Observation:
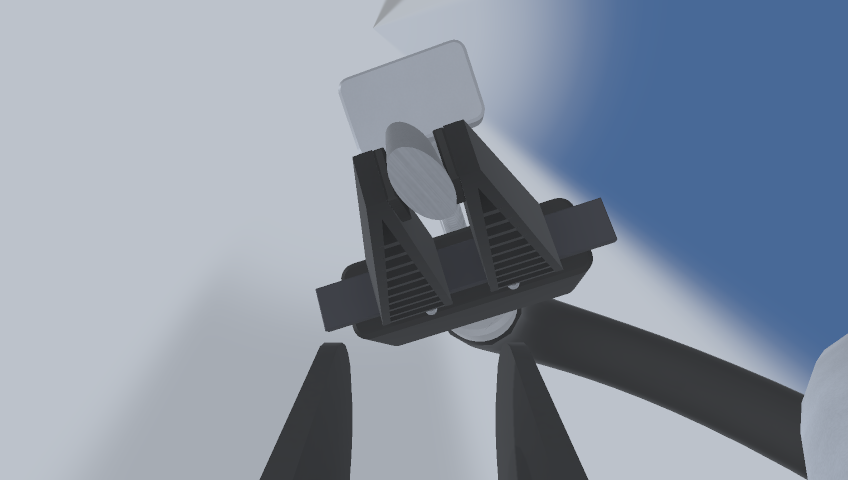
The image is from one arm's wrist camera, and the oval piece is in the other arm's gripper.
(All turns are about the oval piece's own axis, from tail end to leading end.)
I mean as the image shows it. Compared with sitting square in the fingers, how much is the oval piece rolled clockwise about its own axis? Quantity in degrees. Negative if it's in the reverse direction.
-22
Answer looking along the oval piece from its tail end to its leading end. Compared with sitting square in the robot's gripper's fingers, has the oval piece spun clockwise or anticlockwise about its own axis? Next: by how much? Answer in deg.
Clockwise, 22 degrees
